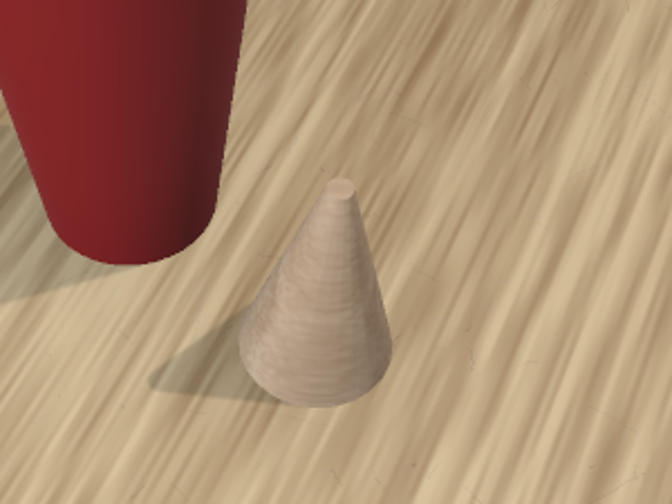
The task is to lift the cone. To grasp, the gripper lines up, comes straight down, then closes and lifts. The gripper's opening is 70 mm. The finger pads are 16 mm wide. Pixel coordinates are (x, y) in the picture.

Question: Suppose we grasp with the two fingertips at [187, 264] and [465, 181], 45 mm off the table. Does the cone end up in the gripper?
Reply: Yes.
